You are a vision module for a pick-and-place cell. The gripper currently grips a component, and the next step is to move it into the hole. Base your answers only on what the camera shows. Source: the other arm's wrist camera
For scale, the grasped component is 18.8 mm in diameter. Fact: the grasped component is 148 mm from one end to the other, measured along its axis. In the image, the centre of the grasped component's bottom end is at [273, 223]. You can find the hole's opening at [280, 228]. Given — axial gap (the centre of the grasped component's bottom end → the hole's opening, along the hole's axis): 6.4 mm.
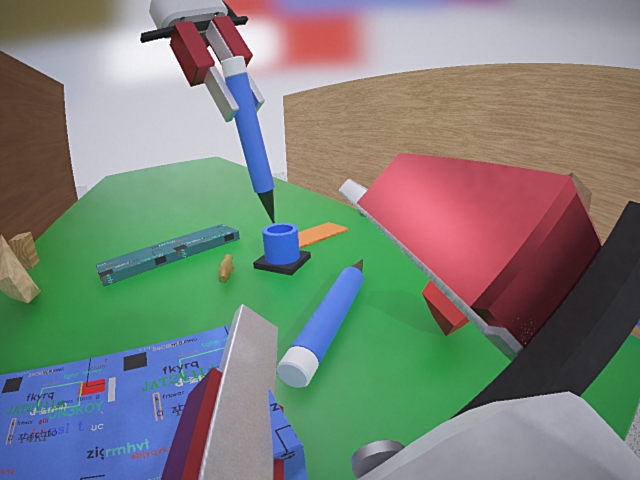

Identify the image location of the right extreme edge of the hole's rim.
[293, 227]
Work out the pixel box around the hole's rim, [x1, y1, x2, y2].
[267, 224, 293, 233]
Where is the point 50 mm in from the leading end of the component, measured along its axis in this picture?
[259, 171]
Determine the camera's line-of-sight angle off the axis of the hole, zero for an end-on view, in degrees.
71 deg
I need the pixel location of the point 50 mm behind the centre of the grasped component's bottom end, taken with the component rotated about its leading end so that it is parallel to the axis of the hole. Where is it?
[269, 168]
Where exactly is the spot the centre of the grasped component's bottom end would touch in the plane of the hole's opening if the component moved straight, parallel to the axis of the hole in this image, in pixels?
[274, 229]
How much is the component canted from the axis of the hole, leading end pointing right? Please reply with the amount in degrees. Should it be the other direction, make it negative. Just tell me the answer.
10
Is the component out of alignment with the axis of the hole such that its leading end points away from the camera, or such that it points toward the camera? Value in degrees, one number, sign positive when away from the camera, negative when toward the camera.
7
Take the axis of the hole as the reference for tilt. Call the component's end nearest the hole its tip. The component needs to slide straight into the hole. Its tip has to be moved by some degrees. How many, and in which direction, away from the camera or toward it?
7 degrees, toward the camera.
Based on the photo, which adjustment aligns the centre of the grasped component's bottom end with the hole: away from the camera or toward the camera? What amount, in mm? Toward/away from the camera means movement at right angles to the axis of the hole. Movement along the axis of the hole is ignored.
Hard to tell from this view: probably between 2.0 mm toward and 11.0 mm away. A closer look or another angle would help.
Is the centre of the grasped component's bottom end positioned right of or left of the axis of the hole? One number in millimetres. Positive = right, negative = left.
-5.3
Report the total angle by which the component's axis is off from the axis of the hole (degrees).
12 deg
